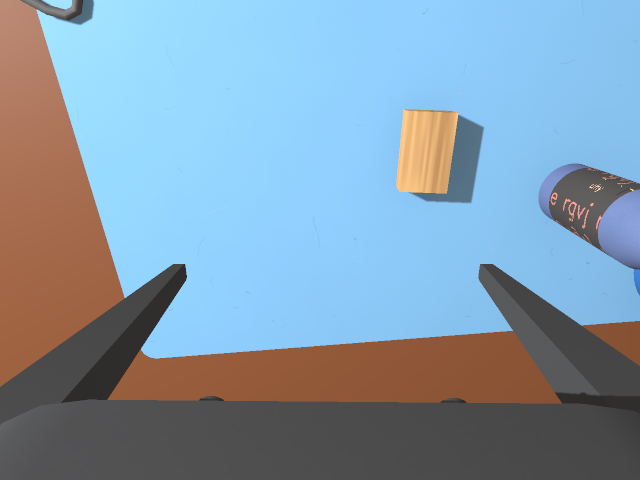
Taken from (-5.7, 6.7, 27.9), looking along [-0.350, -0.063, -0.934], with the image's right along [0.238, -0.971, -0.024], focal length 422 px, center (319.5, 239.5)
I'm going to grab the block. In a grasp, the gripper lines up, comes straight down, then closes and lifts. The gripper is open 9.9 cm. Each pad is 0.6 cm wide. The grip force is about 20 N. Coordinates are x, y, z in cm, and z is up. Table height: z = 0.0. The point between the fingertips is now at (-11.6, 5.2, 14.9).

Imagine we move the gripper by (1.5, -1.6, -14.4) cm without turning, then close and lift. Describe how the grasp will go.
A finger hits the block on the way in.
